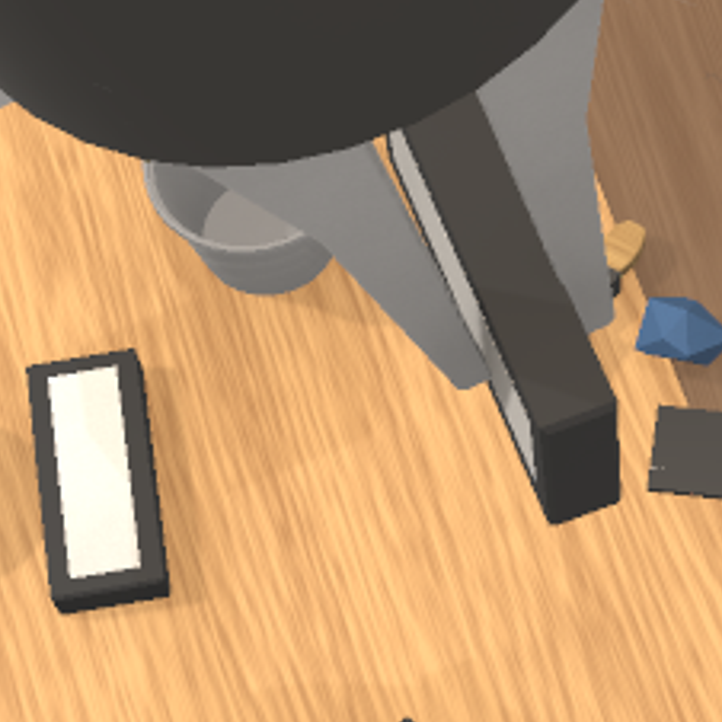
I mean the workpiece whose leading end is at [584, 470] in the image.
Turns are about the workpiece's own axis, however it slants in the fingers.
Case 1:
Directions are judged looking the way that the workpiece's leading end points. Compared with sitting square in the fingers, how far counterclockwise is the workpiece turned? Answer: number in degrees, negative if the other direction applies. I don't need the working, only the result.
10
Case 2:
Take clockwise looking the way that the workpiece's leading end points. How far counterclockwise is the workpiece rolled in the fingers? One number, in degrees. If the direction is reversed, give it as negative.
10
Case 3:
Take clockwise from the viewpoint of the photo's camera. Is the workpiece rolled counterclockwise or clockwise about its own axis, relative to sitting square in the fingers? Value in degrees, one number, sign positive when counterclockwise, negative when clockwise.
-10
